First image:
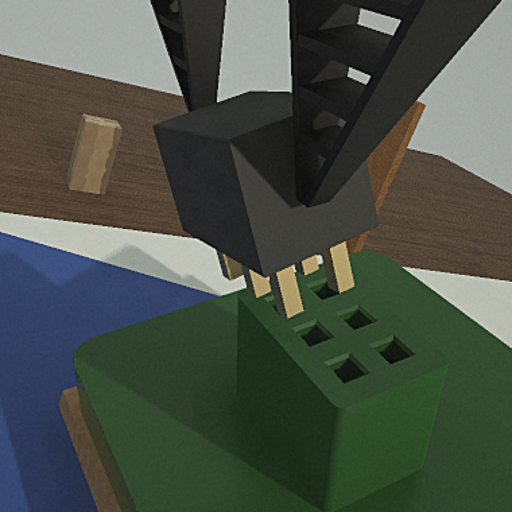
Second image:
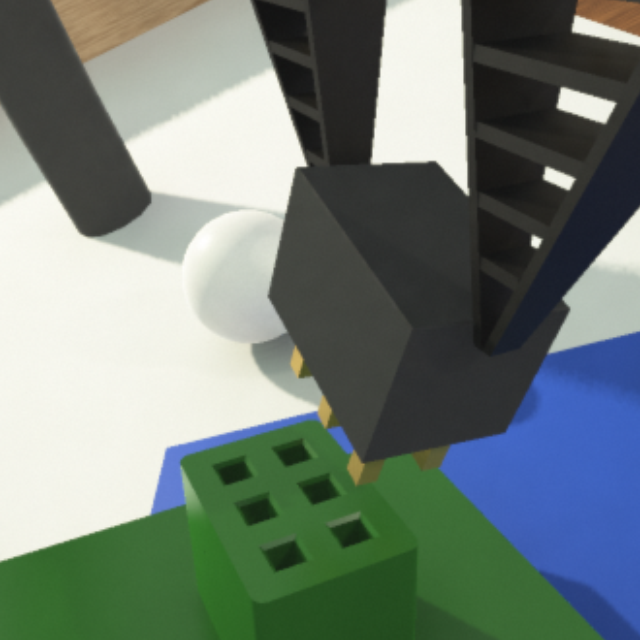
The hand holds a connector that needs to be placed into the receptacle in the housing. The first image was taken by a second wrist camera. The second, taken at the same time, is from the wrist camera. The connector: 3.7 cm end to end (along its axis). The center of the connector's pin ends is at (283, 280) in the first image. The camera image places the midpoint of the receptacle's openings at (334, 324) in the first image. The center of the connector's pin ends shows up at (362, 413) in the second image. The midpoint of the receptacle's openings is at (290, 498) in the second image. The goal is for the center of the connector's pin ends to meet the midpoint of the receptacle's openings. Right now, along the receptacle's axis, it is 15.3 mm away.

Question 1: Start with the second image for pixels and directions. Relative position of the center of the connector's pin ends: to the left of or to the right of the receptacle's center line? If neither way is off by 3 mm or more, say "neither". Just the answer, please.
right

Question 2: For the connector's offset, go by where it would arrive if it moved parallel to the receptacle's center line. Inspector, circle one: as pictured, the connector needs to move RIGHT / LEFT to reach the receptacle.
Left

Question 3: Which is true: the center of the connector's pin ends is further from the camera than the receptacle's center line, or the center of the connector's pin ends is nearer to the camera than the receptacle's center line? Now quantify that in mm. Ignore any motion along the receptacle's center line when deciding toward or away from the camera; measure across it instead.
further, 3.1 mm

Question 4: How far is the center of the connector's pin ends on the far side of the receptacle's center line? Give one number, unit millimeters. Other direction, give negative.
3.1

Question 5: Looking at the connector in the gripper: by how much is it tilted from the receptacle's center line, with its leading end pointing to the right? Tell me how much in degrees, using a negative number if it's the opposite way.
-13

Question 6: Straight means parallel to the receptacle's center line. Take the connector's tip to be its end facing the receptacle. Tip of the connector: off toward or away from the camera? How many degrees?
Away, 12°

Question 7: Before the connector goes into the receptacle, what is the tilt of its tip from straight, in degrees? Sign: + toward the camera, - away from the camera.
-12°
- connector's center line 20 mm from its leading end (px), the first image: (262, 193)
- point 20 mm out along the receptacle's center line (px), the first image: (343, 252)
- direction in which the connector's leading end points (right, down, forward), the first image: [0.27, 0.92, 0.29]
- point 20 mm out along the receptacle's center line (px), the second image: (284, 403)
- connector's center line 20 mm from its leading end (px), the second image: (393, 325)
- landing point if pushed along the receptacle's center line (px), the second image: (362, 484)
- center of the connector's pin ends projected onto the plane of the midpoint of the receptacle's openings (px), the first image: (280, 335)

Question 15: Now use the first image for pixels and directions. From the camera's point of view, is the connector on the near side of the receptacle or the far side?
The near side.
